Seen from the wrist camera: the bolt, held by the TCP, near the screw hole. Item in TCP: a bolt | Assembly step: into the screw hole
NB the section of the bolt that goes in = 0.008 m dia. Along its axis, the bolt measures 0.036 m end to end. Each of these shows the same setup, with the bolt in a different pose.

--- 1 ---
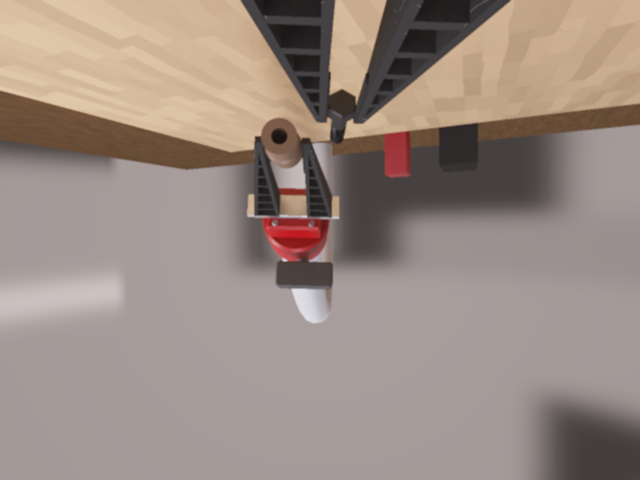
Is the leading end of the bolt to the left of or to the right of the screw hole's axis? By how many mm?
Right, 31.7 mm
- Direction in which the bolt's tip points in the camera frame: [-0.03, 0.15, 0.99]
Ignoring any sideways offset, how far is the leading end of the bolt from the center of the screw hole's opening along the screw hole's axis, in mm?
Unclear when looking along the axis: probably 0 to 8 mm. A look from the side would help.

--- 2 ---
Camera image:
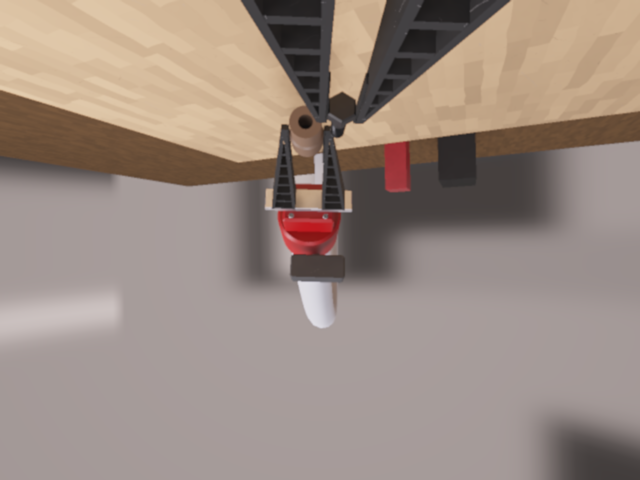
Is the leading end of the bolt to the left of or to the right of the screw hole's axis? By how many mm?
Right, 18.5 mm
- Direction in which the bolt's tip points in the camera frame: [-0.03, 0.00, 1.00]
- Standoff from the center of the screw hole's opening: 22.6 mm

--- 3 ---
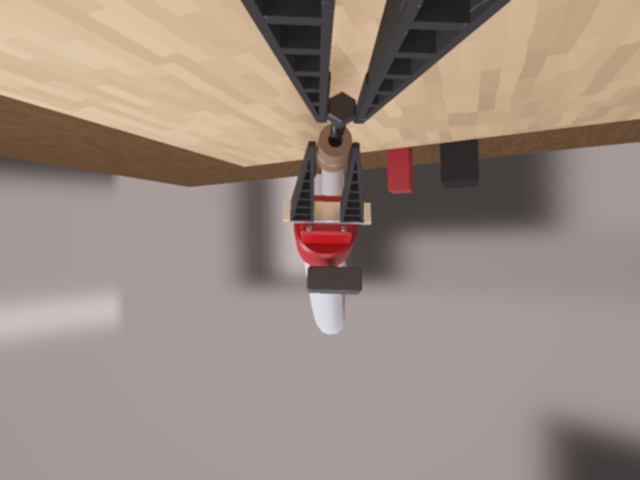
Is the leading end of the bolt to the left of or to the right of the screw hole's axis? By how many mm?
0.0 mm
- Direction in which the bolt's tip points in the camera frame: [-0.02, 0.00, 1.00]
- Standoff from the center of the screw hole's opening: 16.9 mm

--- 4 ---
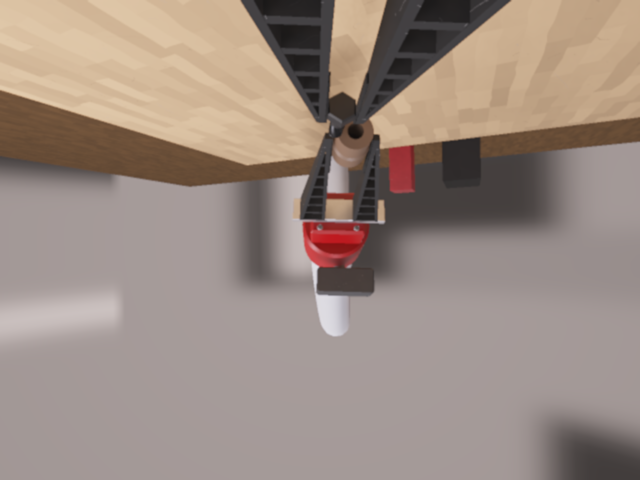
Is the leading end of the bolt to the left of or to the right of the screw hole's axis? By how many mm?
Left, 10.7 mm
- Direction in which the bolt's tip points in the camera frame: [-0.05, 0.00, 1.00]
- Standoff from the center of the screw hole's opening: 0.7 mm

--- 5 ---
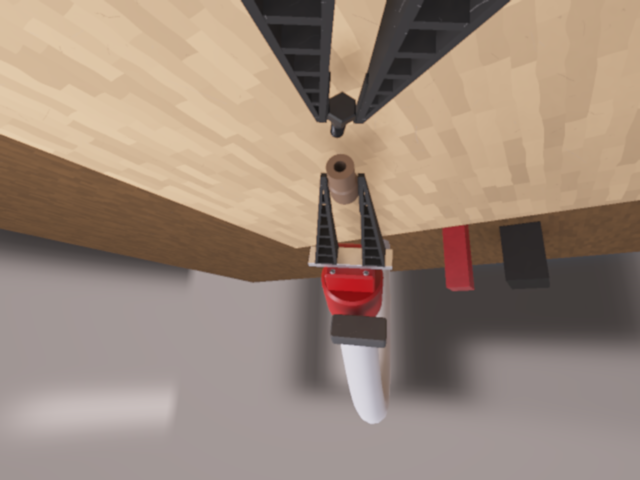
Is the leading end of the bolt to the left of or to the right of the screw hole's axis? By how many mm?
Right, 2.5 mm
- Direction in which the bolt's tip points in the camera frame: [-0.02, 0.00, 1.00]
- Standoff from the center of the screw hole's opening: 52.5 mm

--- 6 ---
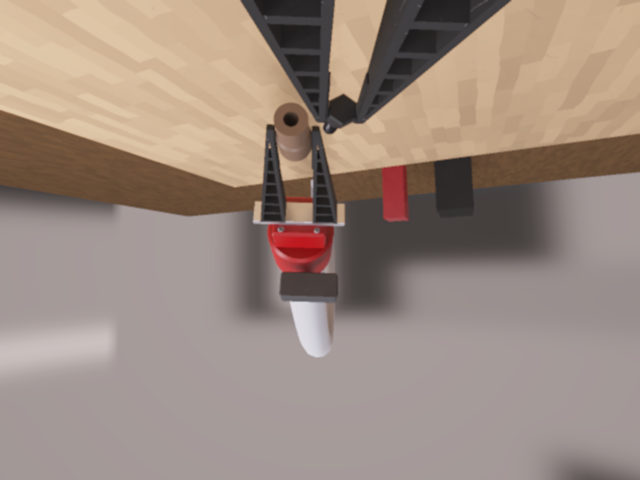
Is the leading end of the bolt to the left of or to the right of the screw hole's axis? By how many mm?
Right, 21.5 mm
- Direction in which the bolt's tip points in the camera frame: [-0.16, -0.09, 0.98]
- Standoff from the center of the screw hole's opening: 10.2 mm
